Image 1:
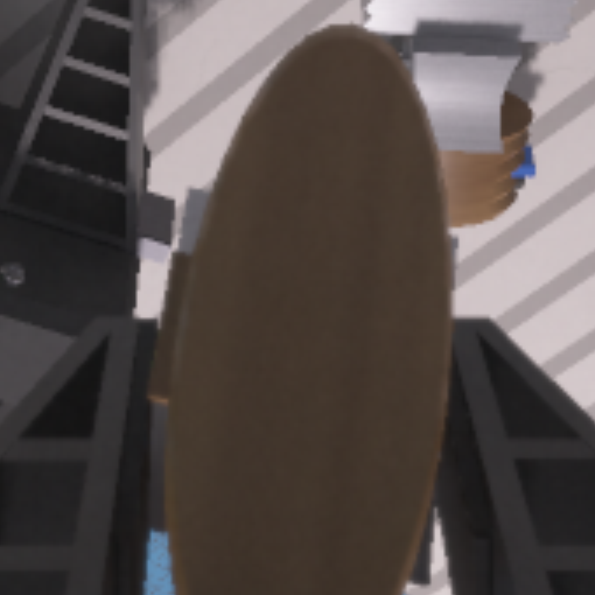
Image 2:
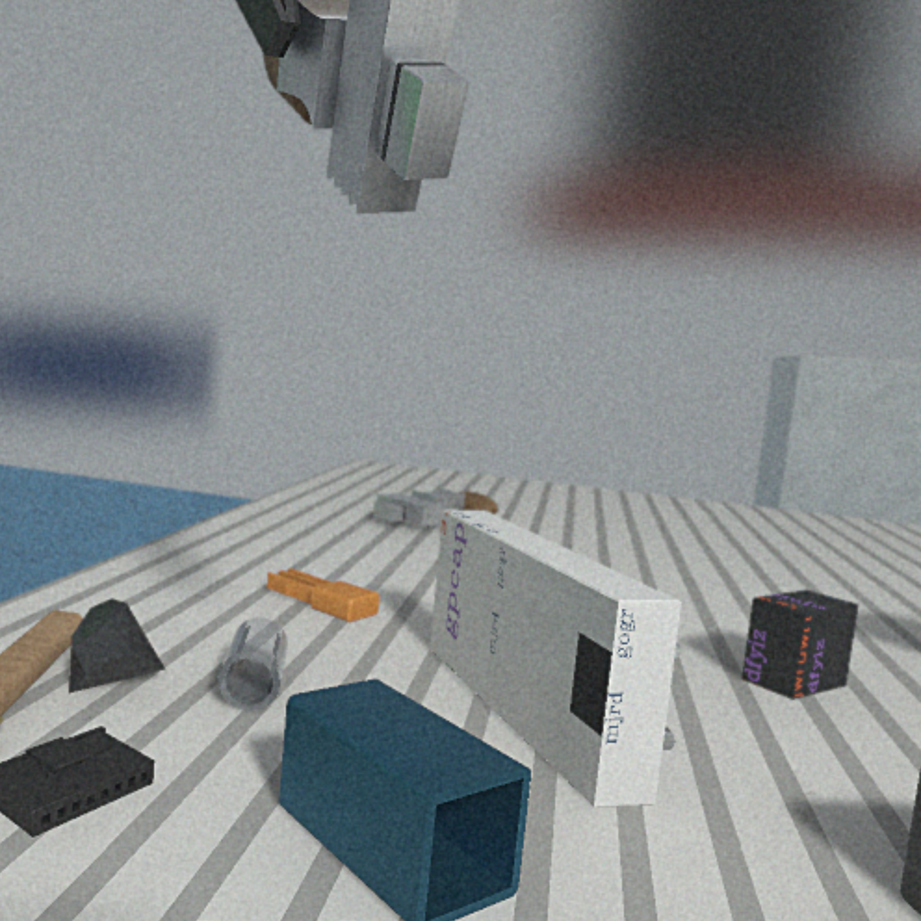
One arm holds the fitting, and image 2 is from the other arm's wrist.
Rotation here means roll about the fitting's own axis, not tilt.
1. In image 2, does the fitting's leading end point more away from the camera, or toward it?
toward
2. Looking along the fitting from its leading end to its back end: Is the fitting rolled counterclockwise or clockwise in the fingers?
counterclockwise
